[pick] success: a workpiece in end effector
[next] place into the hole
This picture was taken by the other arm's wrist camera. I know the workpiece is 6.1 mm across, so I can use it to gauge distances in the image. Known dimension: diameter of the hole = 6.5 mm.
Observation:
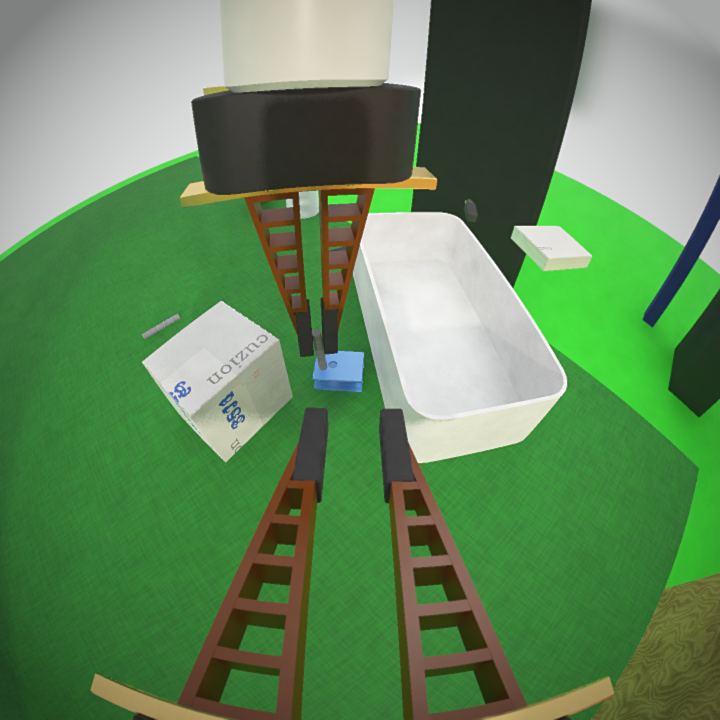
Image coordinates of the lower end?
[323, 366]

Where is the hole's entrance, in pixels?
[332, 364]

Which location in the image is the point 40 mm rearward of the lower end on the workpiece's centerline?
[316, 333]

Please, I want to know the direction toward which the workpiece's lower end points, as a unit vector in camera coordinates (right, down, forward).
[0.02, 0.55, 0.83]

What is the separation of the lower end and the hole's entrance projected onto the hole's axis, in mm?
0.5 mm

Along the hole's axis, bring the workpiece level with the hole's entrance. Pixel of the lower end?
[323, 367]

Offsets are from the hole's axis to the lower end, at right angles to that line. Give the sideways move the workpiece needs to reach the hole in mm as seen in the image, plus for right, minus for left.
+7.2 mm

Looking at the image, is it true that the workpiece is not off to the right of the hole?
Yes

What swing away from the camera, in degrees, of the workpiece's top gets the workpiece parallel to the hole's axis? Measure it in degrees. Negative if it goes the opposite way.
5.2

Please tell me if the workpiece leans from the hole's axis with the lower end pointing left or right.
right

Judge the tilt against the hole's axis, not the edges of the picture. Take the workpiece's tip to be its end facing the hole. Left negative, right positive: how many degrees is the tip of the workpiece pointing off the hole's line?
3.2°
